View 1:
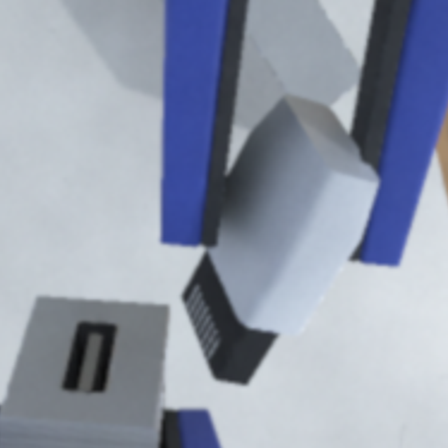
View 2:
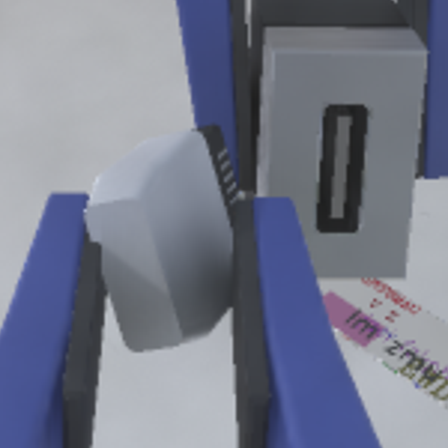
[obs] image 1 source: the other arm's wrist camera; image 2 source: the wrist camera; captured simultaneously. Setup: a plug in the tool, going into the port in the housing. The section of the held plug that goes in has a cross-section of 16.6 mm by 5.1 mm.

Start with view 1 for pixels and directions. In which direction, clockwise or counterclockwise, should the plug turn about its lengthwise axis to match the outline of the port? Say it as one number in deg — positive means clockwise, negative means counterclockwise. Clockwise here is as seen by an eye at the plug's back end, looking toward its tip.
19
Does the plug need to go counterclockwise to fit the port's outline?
No
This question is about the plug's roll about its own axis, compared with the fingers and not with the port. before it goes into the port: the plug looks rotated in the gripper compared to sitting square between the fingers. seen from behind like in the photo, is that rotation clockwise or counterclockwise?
counterclockwise
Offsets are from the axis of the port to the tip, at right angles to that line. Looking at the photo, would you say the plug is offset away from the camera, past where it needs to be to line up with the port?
Yes
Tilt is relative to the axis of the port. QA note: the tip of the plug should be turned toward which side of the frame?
Right
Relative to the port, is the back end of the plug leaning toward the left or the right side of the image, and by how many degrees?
Toward the right side, 21 degrees
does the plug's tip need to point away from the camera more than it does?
no
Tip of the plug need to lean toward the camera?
Yes
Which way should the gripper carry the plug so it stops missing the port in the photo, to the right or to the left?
It should carry it to the left.
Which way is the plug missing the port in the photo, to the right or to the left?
It's missing it to the right.
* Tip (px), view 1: (212, 339)
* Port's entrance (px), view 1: (90, 355)
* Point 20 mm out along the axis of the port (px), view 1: (93, 207)
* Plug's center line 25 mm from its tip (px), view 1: (310, 170)
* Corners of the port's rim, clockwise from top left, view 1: (77, 321), (118, 323), (105, 394), (60, 390)
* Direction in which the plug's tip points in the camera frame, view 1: [-0.36, 0.70, 0.61]
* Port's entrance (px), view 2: (341, 170)
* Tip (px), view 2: (219, 191)
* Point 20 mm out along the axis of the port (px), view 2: (366, 236)
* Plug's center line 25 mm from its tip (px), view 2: (147, 262)
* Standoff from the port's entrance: 2.4 mm
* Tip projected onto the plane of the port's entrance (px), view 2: (218, 184)
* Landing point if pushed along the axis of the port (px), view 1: (211, 356)
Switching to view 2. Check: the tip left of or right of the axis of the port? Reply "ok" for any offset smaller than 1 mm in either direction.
Left
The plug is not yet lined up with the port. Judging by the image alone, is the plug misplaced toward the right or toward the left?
Toward the left
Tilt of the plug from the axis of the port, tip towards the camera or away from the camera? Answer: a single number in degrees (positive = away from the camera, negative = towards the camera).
10
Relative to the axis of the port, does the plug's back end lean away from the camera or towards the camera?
Towards
